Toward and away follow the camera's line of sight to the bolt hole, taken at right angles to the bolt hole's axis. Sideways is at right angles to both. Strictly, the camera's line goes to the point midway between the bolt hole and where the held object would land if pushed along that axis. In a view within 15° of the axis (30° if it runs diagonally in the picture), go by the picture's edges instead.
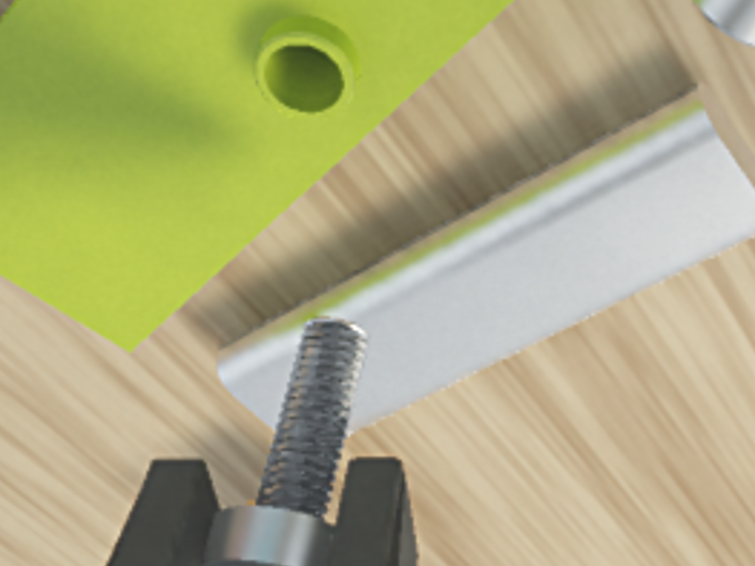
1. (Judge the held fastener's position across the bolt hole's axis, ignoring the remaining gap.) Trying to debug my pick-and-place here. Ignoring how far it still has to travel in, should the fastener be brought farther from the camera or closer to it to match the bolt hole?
Closer
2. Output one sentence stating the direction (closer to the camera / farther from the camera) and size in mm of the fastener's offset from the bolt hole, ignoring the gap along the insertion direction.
The fastener is 19.2 mm farther from the camera.
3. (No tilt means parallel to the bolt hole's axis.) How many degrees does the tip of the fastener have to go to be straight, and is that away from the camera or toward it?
21.0°, away from the camera
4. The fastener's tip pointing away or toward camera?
toward
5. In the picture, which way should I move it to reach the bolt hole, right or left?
left
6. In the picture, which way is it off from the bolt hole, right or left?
right
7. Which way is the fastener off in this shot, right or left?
It's off to the right.
